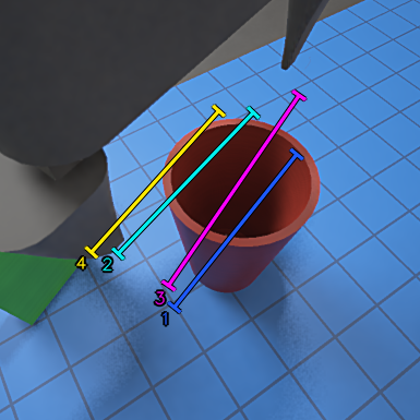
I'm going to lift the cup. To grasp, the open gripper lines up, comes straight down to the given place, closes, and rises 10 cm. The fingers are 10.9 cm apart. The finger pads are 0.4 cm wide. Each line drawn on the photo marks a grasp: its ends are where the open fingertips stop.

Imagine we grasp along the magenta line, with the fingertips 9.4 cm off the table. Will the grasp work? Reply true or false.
false
